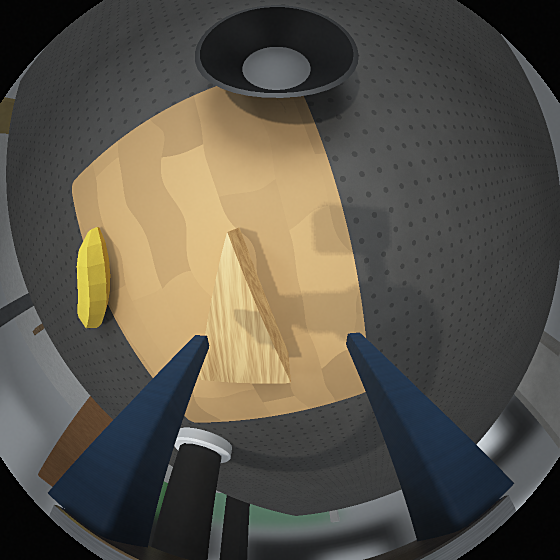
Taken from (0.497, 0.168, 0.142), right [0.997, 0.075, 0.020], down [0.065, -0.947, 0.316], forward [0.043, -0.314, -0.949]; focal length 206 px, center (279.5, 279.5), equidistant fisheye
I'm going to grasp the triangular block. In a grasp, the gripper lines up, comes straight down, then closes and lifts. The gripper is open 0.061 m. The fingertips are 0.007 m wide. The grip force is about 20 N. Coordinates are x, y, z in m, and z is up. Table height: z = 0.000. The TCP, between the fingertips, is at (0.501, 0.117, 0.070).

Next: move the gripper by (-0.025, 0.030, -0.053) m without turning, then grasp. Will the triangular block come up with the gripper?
Yes

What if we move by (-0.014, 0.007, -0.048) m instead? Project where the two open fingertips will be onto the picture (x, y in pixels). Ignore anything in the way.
(208, 286) and (304, 285)

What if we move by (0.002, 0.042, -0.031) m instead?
(226, 235) and (344, 234)

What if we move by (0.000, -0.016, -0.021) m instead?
(221, 343) and (329, 342)

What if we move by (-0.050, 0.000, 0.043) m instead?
(67, 377) and (204, 419)

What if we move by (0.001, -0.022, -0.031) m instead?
(227, 341) and (326, 340)

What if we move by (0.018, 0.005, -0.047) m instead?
(257, 293) and (352, 291)
